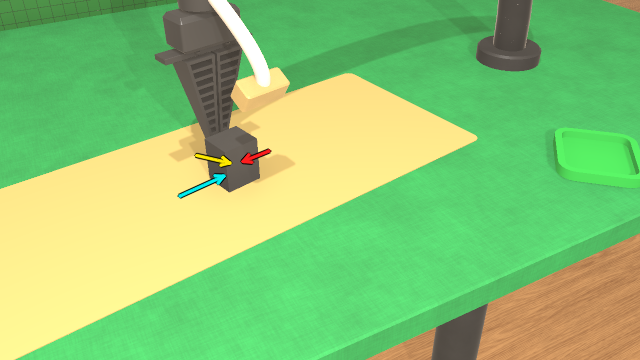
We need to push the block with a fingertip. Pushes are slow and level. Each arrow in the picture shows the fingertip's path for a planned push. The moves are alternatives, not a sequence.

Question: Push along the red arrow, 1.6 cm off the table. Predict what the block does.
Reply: It slides along with almost no turn.

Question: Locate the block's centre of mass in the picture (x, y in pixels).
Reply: (232, 158)

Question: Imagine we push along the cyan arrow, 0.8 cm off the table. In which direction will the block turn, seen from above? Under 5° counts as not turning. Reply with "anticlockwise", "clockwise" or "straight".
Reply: straight
